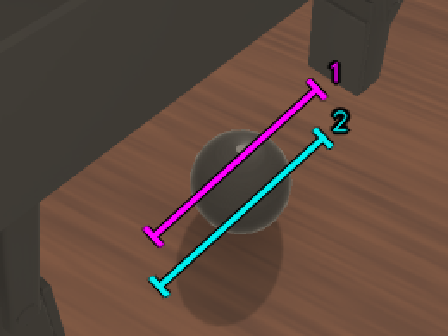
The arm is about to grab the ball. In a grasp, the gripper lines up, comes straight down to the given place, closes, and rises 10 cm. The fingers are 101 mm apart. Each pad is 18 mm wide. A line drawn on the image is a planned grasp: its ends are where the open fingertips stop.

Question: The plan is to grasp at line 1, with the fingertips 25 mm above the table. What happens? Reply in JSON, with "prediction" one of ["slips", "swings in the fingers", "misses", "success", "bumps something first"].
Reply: {"prediction": "success"}
